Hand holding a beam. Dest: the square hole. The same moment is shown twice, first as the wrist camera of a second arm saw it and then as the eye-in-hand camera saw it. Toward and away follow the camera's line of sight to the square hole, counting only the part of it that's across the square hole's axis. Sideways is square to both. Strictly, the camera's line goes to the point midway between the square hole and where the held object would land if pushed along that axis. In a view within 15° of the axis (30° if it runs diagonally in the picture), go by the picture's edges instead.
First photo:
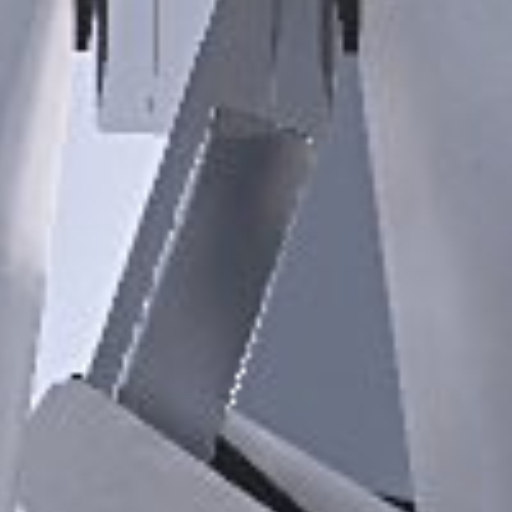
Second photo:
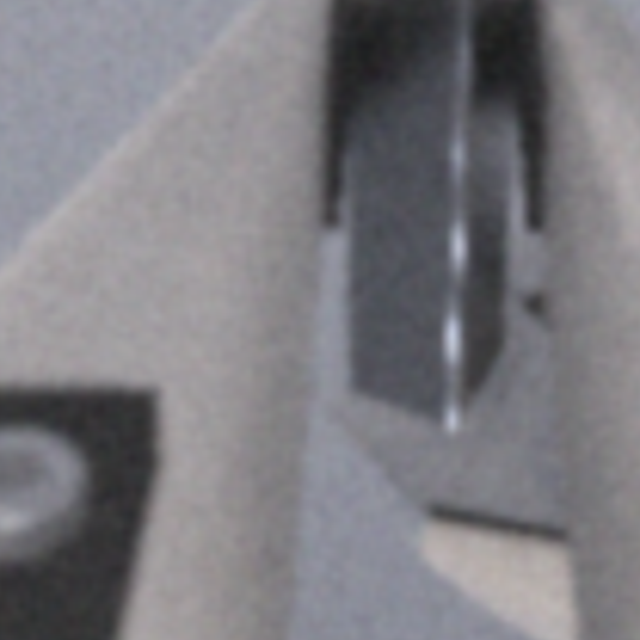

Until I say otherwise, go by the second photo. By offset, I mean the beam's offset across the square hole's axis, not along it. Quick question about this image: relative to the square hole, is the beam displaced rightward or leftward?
It's displaced leftward.
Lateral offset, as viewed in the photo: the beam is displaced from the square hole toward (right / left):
Left
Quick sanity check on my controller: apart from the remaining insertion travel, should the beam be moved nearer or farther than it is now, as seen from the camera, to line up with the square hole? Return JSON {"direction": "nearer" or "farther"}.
{"direction": "farther"}
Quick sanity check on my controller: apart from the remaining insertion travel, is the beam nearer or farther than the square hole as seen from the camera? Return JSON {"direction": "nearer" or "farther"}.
{"direction": "nearer"}
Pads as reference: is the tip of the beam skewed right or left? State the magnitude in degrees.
0°
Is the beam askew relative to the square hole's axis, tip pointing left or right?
left
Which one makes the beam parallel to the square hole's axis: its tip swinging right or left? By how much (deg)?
26° right
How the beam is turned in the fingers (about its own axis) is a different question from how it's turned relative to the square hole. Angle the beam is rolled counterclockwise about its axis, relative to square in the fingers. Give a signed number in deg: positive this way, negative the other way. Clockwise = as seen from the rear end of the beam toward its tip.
-25
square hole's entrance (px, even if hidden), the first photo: [213, 89]
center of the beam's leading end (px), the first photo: [266, 122]
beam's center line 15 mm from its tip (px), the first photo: [212, 278]
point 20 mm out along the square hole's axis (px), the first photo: [210, 286]
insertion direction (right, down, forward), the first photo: [0.01, -0.97, -0.25]
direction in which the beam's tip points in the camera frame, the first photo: [0.34, -0.94, 0.09]
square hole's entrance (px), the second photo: [468, 336]
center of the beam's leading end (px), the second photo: [426, 367]
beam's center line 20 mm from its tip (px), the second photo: [430, 196]
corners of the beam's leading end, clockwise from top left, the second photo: [399, 307], [505, 346], [455, 431], [345, 388]
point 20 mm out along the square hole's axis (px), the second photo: [362, 208]
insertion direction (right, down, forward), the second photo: [0.44, 0.61, 0.66]
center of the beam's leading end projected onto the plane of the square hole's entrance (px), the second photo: [443, 386]
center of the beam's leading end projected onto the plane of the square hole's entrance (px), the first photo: [267, 89]
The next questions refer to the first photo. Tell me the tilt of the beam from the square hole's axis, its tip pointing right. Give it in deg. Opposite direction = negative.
18
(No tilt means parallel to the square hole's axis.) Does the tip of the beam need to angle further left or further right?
Further left
